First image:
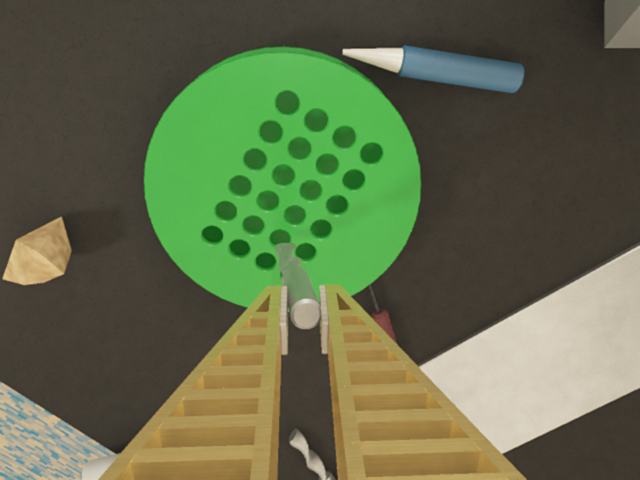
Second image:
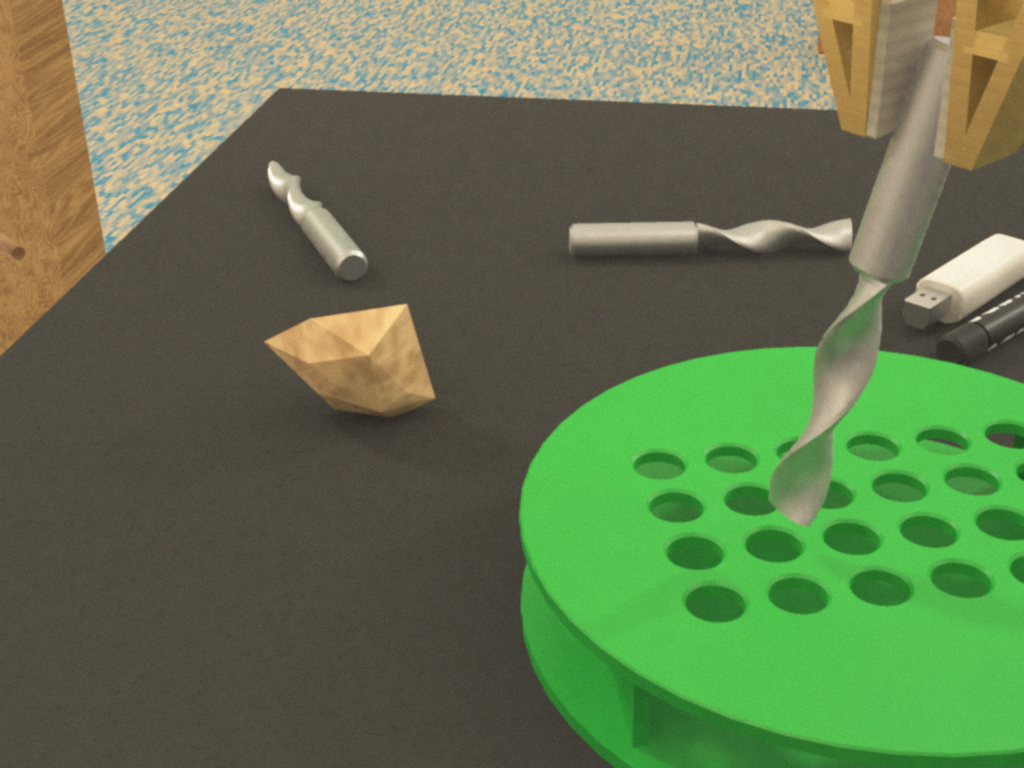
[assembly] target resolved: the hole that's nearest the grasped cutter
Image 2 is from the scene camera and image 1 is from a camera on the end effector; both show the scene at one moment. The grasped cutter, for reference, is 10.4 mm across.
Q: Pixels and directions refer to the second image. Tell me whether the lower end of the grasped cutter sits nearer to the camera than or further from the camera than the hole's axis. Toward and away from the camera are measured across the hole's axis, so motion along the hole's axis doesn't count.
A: nearer

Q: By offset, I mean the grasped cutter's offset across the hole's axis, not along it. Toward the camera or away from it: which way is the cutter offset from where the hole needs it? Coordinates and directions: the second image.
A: Toward

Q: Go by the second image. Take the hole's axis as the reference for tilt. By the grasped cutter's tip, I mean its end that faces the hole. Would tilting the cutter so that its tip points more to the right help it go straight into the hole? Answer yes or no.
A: yes

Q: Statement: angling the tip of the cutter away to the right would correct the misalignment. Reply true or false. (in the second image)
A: true

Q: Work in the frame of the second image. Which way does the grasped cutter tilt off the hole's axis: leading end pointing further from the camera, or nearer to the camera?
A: nearer

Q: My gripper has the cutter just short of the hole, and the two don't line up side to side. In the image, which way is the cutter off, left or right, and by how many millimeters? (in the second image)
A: Right, 2.3 mm

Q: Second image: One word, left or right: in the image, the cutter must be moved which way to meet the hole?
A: left
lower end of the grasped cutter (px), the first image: (285, 247)
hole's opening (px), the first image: (280, 239)
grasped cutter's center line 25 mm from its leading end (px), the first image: (289, 261)
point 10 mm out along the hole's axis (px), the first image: (279, 248)
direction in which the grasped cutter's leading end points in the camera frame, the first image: [-0.14, -0.24, 0.96]
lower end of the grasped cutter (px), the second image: (789, 511)
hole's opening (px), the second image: (773, 543)
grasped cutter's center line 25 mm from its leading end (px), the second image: (833, 391)
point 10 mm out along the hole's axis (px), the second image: (778, 499)
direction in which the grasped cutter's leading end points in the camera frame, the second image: [-0.22, 0.88, 0.43]
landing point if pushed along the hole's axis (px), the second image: (785, 550)
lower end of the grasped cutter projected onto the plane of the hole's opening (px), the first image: (285, 239)
